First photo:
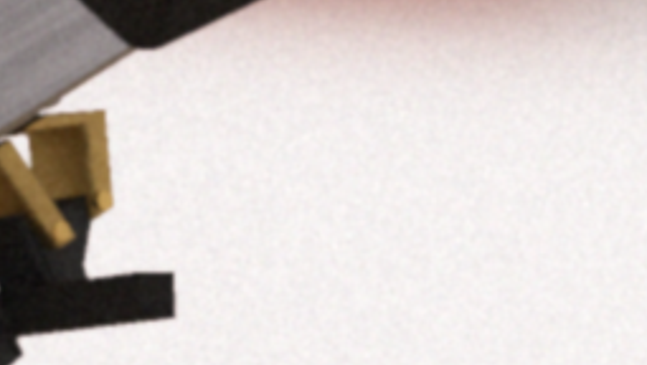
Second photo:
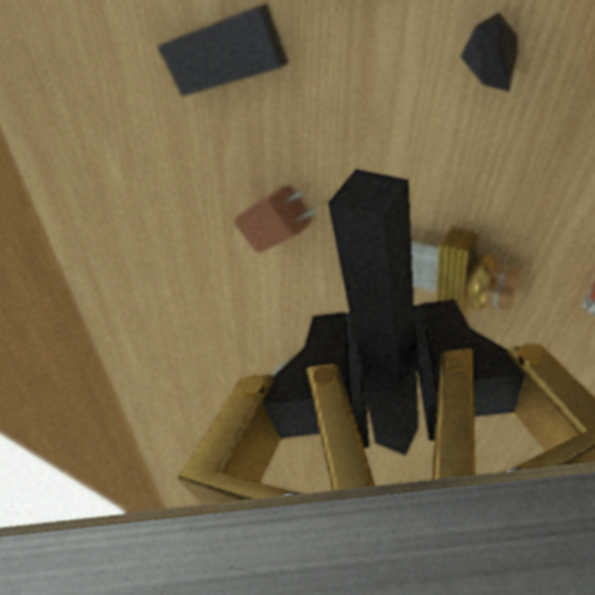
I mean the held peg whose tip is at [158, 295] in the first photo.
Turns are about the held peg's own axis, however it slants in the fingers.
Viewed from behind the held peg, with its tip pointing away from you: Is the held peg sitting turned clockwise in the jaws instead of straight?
No

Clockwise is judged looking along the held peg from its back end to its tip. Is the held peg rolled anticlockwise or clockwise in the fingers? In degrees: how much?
Anticlockwise, 30°

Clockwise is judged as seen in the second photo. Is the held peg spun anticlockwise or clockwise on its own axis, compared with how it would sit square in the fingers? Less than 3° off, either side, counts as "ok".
Clockwise
